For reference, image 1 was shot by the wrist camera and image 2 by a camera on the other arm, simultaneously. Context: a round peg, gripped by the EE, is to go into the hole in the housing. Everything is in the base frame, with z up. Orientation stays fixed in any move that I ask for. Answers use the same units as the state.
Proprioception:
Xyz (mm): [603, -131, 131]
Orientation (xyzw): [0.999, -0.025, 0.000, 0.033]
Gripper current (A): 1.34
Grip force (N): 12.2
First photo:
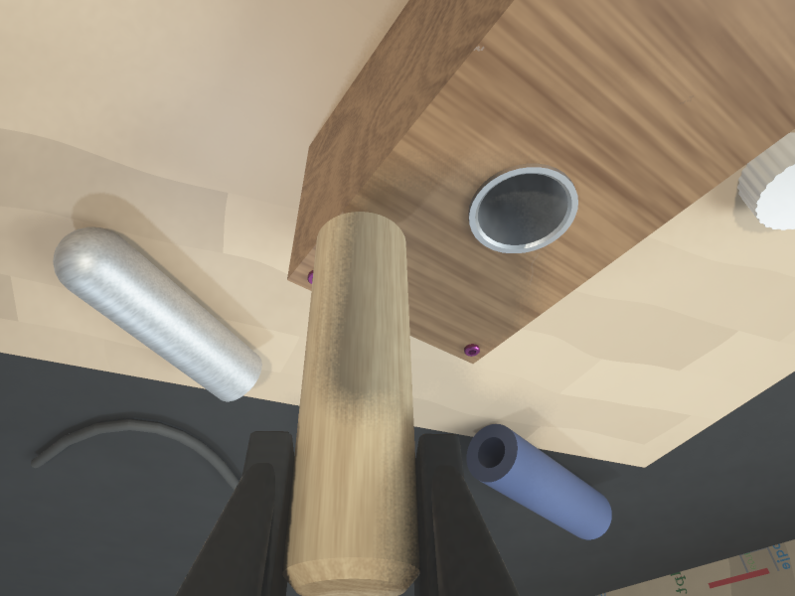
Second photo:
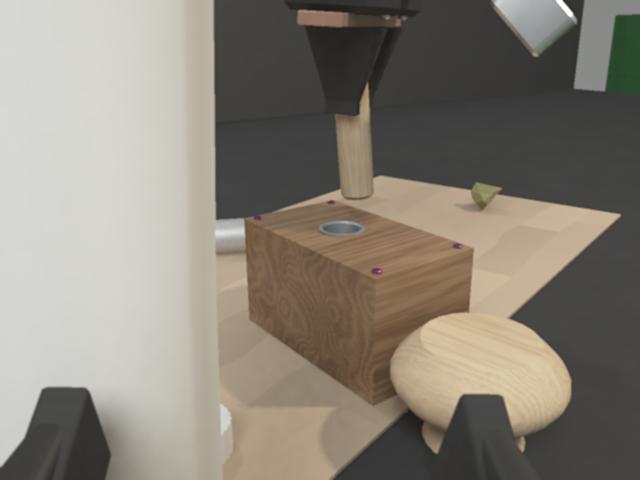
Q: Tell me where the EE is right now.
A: [603, -131, 131]

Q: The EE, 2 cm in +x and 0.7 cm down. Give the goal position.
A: [623, -131, 124]

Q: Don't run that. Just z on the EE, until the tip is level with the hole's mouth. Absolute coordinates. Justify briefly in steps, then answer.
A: Now at [603, -131, 131]
Move by [0, 0, -7]
x: 603 + 0 = 603
y: -131 + 0 = -131
z: 131 - 7 = 124
So: [603, -131, 124]
